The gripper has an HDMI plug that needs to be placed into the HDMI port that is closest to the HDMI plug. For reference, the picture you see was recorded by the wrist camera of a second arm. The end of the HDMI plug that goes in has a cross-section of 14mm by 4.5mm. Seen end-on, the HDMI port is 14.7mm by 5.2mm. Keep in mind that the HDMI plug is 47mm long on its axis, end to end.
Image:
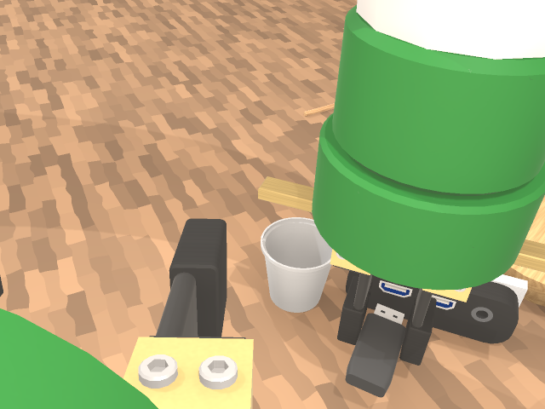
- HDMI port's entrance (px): [395, 289]
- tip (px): [389, 311]
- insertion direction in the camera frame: [0.35, -0.55, 0.76]
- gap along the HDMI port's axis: 15.9 mm
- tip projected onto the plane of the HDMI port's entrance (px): [395, 289]
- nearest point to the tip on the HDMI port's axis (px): [389, 311]
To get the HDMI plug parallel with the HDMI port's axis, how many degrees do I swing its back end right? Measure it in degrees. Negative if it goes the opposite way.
3
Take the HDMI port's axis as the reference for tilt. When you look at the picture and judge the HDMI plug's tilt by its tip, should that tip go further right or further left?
The tip should go further left.
